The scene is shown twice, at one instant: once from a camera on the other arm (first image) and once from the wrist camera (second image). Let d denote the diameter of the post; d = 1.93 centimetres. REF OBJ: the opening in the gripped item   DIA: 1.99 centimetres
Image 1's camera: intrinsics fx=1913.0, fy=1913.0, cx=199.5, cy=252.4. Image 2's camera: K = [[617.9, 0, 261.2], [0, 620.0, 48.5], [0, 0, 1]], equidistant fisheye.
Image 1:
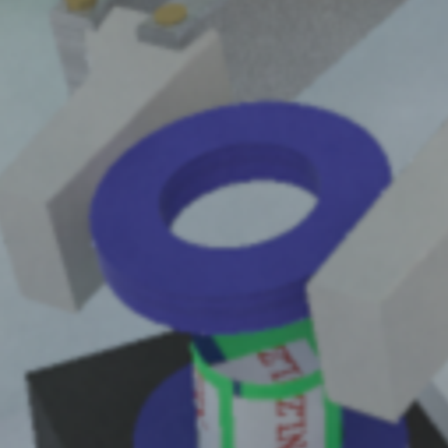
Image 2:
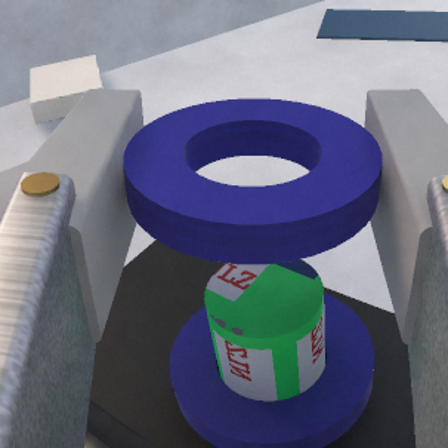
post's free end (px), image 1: (266, 334)
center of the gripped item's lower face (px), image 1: (247, 232)
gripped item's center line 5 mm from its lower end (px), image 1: (240, 201)
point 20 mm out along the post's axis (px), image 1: (261, 210)
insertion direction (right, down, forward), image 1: [0.05, 0.79, 0.61]
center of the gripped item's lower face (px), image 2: (252, 187)
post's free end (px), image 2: (263, 292)
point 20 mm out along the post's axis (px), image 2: (253, 197)
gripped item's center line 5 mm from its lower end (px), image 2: (252, 158)
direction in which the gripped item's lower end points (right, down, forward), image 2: [0.00, 0.95, 0.32]
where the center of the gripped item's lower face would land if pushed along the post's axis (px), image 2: (262, 276)
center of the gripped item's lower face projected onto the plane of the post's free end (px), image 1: (252, 350)
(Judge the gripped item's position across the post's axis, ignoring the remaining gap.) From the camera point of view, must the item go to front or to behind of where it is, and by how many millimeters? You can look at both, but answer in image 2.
To front, 3.6 mm
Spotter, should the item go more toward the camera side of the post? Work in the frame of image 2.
Yes
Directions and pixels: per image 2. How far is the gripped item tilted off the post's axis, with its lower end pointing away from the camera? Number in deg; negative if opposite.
-5.7
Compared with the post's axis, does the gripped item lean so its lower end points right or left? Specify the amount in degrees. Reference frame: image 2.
left, 4.8°
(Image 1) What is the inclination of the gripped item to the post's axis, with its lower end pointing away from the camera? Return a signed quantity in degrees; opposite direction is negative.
2.5
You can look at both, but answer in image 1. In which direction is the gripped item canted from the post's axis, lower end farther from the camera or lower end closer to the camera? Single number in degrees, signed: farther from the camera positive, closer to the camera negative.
2.5
